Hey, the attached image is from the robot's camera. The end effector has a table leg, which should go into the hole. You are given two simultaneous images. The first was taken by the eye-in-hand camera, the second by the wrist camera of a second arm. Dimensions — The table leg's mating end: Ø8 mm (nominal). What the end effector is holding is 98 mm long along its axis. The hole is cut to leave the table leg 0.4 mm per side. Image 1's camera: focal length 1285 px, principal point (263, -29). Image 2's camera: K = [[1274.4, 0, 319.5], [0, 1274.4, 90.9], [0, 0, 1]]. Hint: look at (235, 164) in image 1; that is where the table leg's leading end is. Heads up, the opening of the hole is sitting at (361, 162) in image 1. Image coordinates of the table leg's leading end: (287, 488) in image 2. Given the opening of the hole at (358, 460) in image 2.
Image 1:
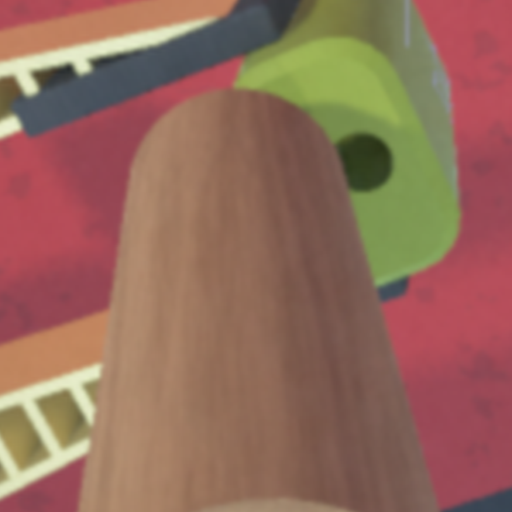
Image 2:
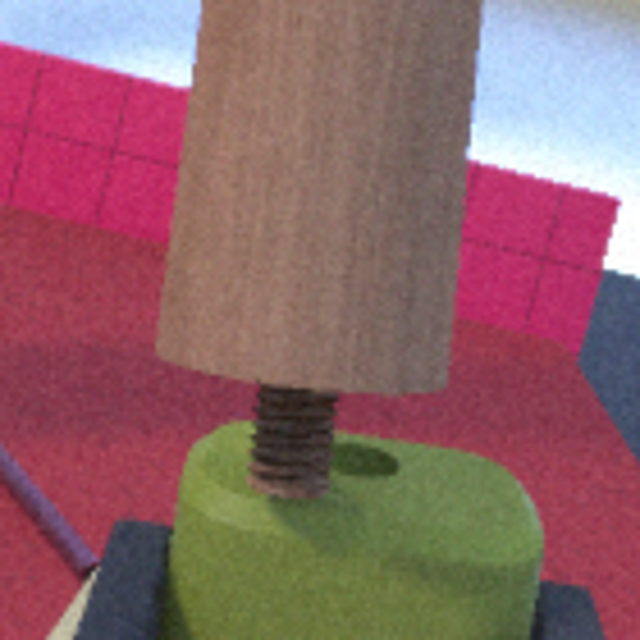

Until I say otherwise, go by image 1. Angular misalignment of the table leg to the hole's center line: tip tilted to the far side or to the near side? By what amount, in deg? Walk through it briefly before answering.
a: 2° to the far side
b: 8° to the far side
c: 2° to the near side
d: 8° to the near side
If it were straight, the table leg would be seen about 26° from end-on
It's seen about 18° from end-on
Its tail end leans 26 - 18 = 8° to the near side, so its tip points to the far side
Answer: b
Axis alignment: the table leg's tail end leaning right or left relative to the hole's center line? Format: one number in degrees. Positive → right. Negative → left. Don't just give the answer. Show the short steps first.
Tip at (235, 164)
50 mm back along its center line: (245, 330)
If it were straight, that would be at (167, 380)
The difference has a component of 66.8 px right
At about 10.43 px/mm, that's 66.8 / 10.43 = 6.4 mm
Its tail end leans asin(6.4 / 50) = 7° that way, so its tip points left
Answer: 7
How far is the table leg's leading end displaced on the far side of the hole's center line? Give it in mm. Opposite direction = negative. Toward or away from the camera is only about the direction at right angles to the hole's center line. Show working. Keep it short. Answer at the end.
Image 1: tip at (235, 164), hole at (361, 162)
Image 2: tip at (287, 488), hole at (358, 460)
Let g be the gap along the axis, d the offset away from image 1's camera, and s the offset to the right in image 1
s ≈ -16.5 mm
In image 1 it looks 1.9 mm out along the axis: 0.41 g + 0.9 d + 0.1 s = 1.9
In image 2 it looks -3.5 mm out along the axis: 0.93 g - 0.19 d + 0.32 s = -3.5
Solving: g = 2.5 mm, d = 2.8 mm
Answer: 2.8
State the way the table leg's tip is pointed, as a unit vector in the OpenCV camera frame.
[-0.04, -0.17, 0.98]
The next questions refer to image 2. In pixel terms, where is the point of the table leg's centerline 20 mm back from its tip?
(312, 269)
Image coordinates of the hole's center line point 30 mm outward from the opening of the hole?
(403, 177)
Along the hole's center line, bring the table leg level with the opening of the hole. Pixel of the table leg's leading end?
(283, 513)
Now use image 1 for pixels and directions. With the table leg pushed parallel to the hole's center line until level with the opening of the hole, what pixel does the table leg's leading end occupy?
(237, 157)
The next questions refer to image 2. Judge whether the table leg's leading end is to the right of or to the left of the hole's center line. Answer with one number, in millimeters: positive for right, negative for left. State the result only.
-6.5
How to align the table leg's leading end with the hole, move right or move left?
Right
